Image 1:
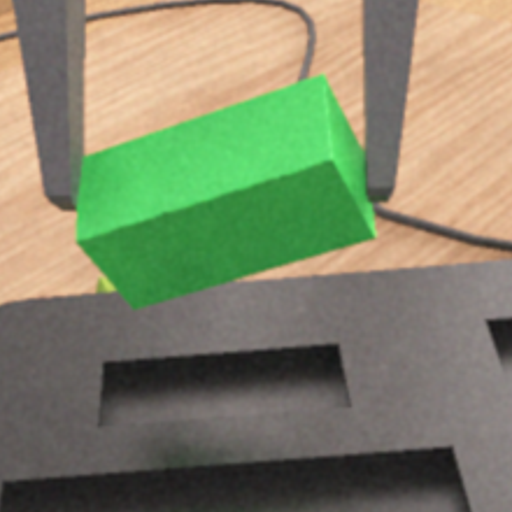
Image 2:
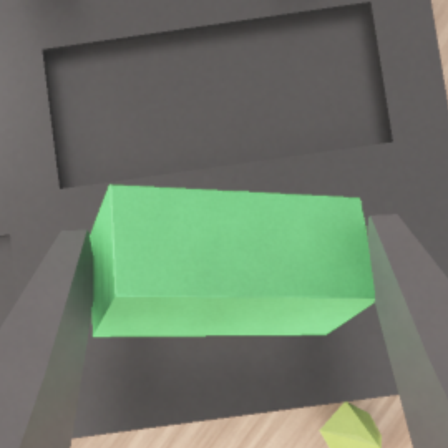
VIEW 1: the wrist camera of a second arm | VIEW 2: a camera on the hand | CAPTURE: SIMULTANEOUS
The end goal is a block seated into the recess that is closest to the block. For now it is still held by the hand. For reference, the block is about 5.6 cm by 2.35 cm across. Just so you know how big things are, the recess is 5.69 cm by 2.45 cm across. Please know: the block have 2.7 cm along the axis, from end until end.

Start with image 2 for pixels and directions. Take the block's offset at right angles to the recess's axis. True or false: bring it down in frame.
False
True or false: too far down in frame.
True
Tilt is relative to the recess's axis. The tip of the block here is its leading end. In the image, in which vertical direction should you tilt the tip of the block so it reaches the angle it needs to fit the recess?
Up
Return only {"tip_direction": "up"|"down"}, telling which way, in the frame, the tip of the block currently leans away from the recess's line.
{"tip_direction": "down"}
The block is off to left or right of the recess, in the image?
Left
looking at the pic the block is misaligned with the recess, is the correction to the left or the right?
to the right
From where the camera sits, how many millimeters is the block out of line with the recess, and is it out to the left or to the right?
7.9 mm, to the left
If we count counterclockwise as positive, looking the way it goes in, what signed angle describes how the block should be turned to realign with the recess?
5°
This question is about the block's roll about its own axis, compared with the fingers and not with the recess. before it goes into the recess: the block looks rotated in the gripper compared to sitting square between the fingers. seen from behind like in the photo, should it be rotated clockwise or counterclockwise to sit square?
clockwise
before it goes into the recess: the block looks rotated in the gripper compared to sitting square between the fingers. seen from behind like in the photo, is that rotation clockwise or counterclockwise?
counterclockwise
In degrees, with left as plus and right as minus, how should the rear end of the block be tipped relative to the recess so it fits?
+18°
